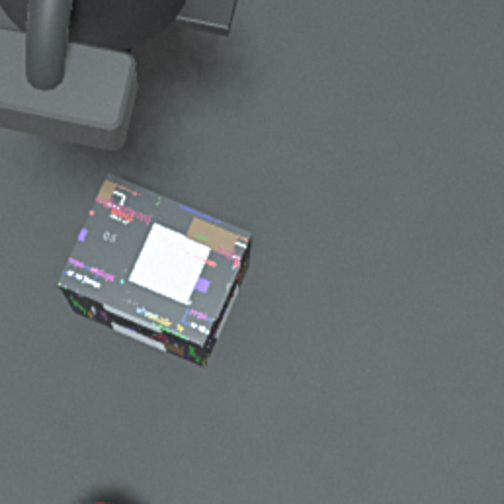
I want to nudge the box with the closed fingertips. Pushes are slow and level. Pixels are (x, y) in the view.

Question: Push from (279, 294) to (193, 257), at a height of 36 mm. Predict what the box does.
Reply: It slides, and turns counterclockwise by about 30° (seen from above).
